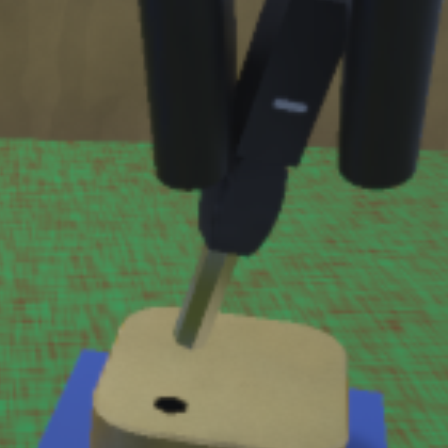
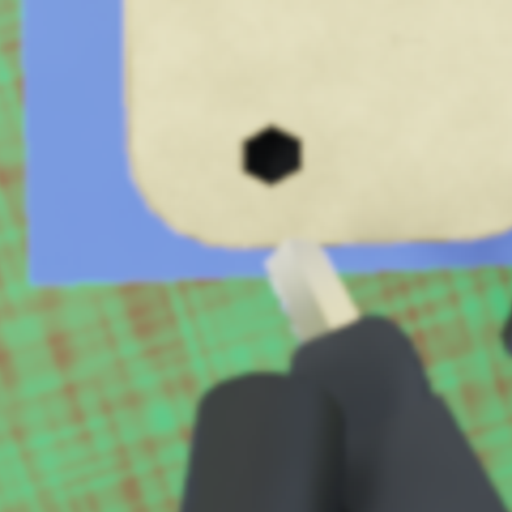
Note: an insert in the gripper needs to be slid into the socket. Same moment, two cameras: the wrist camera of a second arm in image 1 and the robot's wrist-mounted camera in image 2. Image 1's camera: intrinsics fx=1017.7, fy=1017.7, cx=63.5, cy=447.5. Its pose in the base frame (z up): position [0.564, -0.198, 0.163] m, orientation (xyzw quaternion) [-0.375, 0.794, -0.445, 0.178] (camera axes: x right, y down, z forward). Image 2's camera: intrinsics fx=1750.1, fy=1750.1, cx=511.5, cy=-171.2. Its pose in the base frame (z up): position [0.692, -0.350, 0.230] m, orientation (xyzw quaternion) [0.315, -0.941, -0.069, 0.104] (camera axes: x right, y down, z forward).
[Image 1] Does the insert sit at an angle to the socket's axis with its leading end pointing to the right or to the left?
left
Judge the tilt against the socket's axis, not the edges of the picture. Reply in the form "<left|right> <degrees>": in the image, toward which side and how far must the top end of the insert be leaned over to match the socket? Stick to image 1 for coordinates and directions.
left 11.1
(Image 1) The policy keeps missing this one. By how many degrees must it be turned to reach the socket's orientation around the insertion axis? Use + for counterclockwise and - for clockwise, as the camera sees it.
-18.2°
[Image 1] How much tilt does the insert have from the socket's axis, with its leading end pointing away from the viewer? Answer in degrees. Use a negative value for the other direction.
+3.2
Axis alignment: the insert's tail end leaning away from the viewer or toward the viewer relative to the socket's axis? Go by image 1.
toward
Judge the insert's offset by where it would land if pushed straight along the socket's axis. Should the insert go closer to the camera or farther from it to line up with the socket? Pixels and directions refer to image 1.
Farther
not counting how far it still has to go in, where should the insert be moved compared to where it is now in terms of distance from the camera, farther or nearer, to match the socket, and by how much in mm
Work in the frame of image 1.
farther, 4.1 mm
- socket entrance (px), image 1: [170, 405]
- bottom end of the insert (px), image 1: [188, 340]
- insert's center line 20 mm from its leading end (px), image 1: [233, 218]
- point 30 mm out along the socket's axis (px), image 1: [193, 222]
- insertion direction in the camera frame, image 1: [-0.05, 0.84, 0.54]
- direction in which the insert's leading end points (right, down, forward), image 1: [-0.23, 0.77, 0.60]
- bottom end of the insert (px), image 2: [295, 264]
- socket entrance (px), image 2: [271, 155]
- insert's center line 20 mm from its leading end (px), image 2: [360, 393]
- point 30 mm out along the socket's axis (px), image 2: [279, 312]
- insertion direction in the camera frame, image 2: [-0.15, -0.20, 0.97]
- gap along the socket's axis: 13.5 mm
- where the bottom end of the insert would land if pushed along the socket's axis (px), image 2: [290, 197]
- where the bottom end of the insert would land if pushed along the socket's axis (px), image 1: [178, 419]
